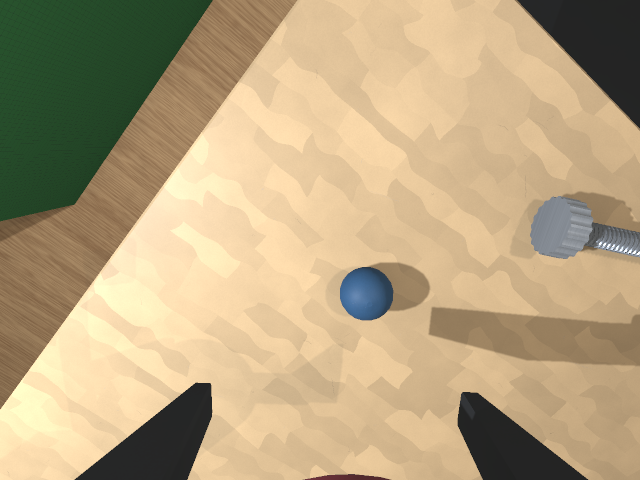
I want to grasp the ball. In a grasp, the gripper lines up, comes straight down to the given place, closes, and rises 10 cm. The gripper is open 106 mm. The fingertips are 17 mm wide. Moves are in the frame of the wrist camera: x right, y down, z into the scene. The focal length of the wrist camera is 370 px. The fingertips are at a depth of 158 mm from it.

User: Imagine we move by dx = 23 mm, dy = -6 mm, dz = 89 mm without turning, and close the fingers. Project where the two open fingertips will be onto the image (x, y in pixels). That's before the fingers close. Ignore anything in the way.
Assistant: [285, 333] and [444, 339]

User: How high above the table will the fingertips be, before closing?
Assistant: 26 mm

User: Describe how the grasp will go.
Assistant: The fingers miss it, and close on air.

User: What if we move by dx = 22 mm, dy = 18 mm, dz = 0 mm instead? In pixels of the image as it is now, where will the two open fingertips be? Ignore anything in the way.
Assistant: [262, 441] and [509, 450]

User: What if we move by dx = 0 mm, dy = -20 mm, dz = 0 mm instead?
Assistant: [211, 352] and [459, 360]

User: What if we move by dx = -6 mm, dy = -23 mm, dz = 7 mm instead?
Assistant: [202, 340] and [439, 349]

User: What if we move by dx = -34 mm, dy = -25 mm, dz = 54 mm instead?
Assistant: [180, 314] and [365, 320]

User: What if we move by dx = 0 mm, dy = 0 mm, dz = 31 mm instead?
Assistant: [229, 372] and [436, 379]

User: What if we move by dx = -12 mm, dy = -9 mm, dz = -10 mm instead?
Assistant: [174, 386] and [438, 395]

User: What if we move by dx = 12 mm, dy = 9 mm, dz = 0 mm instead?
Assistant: [239, 418] and [486, 427]
